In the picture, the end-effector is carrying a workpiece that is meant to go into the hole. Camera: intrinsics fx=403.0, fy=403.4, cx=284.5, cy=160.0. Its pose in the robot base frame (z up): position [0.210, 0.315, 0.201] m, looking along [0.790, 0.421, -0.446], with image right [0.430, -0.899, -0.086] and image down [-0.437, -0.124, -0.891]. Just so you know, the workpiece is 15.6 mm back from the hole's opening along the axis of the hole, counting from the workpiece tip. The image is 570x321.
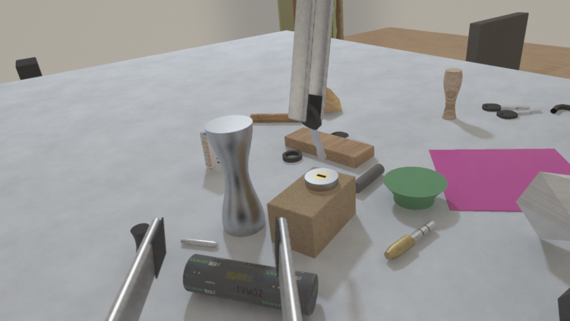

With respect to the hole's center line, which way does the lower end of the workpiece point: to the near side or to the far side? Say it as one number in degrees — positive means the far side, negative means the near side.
18
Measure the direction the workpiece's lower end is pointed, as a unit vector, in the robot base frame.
[0.35, -0.08, -0.93]
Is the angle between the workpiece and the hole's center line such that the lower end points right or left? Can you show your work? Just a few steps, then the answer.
Lower end at (322, 159)
30 mm back along its center line: (313, 130)
If it were straight, that would be at (321, 123)
The difference has a component of 8.2 px left
At about 1.35 px/mm, that's 8.2 / 1.35 = 6.1 mm
Its rear end leans asin(6.1 / 30) = 12° that way, so its lower end points right
So: Right
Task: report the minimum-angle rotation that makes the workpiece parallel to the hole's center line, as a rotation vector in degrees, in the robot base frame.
[4, 21, 0]
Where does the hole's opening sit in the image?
(321, 175)
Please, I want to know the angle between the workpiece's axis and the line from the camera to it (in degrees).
47°
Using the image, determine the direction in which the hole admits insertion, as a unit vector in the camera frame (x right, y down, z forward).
[0.09, 0.89, 0.45]
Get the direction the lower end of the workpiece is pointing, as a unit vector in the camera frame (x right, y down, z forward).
[0.30, 0.69, 0.66]
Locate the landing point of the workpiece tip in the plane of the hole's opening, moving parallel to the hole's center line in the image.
(323, 176)
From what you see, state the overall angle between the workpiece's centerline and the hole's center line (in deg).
21°
